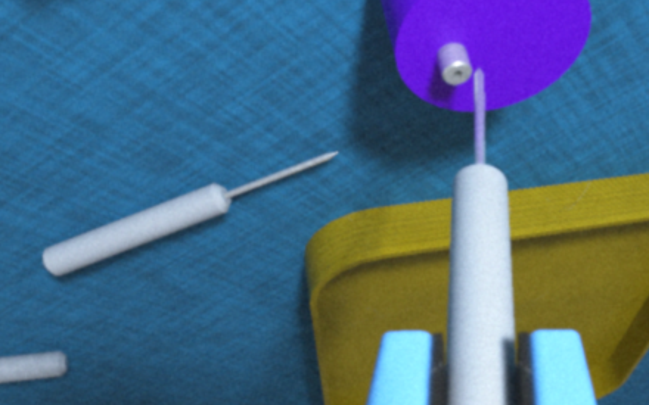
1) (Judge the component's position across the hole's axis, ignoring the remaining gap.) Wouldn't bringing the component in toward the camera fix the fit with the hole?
No
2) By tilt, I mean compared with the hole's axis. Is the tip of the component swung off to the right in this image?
Yes.
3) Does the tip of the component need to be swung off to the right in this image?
No.
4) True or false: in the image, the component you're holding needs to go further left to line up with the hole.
True
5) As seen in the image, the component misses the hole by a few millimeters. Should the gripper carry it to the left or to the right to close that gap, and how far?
To the left, 5.0 mm
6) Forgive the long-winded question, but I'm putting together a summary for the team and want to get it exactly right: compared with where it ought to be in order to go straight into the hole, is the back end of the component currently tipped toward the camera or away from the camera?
Toward
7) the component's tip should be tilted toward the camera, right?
yes
